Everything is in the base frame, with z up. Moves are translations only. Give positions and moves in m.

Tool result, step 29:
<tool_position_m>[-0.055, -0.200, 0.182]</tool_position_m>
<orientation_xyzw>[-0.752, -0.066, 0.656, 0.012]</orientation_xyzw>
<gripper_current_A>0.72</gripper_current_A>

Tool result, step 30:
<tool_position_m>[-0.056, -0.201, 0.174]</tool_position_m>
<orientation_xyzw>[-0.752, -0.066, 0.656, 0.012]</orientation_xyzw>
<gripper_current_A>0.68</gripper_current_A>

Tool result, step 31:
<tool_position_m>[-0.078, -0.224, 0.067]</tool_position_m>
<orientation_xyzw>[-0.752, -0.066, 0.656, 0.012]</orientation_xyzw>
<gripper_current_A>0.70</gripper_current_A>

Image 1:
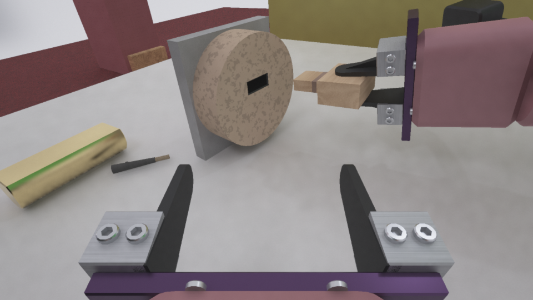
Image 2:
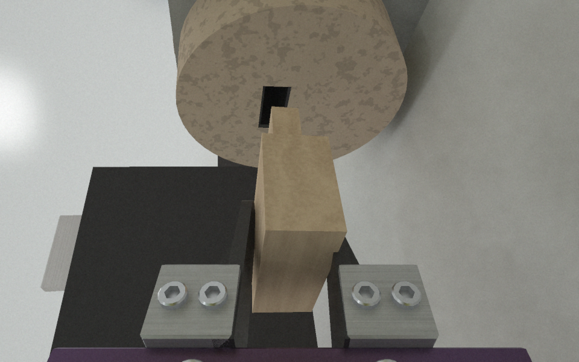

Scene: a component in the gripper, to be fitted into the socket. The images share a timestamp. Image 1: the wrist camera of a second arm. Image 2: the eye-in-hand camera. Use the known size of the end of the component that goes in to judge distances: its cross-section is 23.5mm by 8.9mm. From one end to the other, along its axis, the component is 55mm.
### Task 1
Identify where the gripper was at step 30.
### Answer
[-0.056, -0.201, 0.174]

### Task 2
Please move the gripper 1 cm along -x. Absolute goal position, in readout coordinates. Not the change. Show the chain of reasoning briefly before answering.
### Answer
Now at [-0.078, -0.224, 0.067]
Move by [-0.010, 0.000, 0.000]
x: -0.078 - 0.010 = -0.088
y: -0.224 + 0.000 = -0.224
z: 0.067 + 0.000 = 0.067
Answer: [-0.088, -0.224, 0.067]
